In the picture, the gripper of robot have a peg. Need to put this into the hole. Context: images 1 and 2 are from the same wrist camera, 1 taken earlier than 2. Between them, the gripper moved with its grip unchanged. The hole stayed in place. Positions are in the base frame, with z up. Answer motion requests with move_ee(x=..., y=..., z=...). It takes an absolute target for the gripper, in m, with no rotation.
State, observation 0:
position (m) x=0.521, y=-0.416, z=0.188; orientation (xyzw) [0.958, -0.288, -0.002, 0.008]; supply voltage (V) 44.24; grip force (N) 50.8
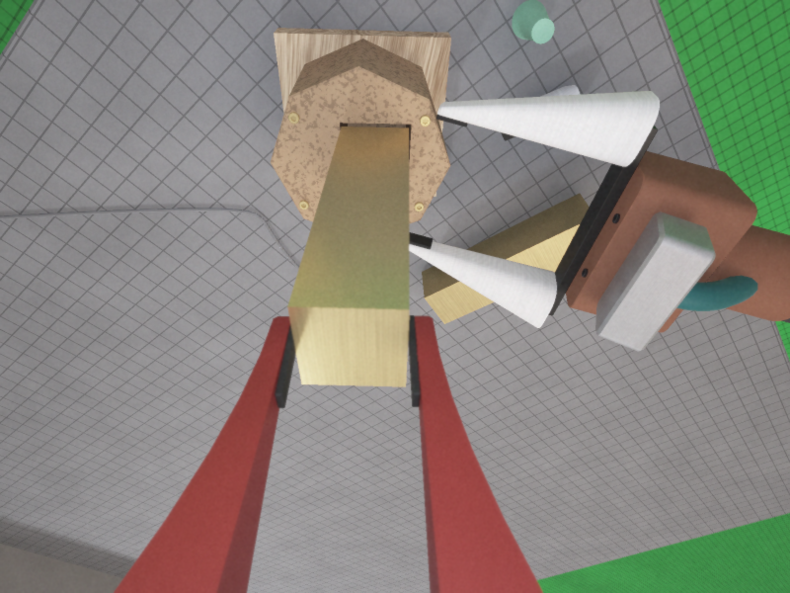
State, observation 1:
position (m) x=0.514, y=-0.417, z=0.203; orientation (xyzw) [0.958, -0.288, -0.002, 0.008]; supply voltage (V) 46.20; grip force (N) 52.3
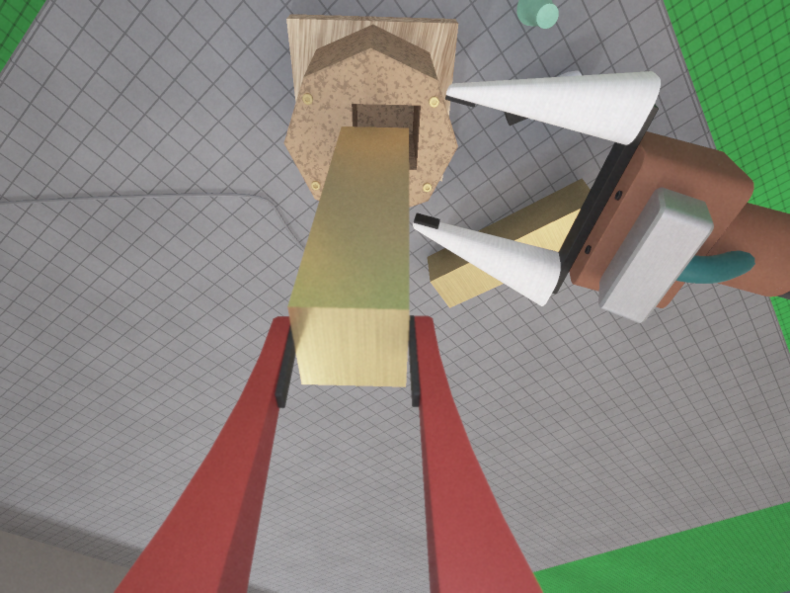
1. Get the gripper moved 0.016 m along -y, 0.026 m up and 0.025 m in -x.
move_ee(x=0.489, y=-0.433, z=0.229)
